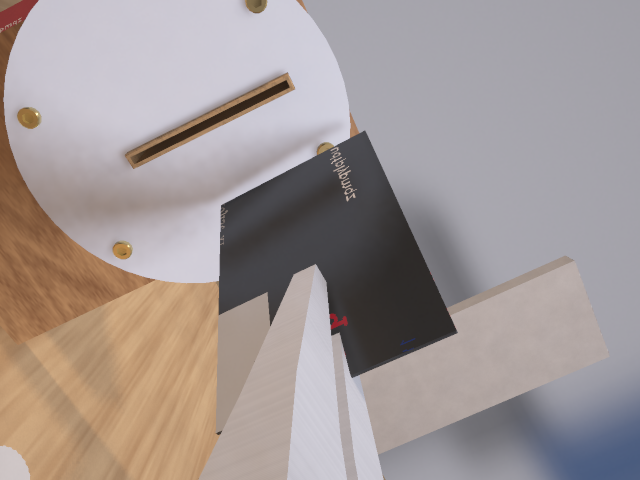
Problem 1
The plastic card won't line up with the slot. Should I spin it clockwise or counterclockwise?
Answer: Spin it 4° clockwise.

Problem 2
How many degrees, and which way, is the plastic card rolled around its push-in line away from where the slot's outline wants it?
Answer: 4° counterclockwise.

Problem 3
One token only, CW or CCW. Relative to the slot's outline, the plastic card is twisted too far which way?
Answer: CCW

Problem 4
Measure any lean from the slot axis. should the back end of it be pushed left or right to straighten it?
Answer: left

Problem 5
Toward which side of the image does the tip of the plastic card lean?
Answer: Left

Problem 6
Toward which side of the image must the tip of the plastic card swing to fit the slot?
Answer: Right

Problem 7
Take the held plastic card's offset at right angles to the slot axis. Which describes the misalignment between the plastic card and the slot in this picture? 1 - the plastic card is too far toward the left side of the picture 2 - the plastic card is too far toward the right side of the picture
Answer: 2

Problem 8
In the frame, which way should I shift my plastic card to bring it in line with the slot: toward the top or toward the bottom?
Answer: top

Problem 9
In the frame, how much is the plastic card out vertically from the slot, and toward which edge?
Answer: 15.3 mm, toward the bottom edge

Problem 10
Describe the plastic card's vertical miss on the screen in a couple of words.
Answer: Too far down

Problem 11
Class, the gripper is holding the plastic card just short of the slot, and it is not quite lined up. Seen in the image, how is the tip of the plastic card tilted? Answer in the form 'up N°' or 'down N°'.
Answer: up 14°
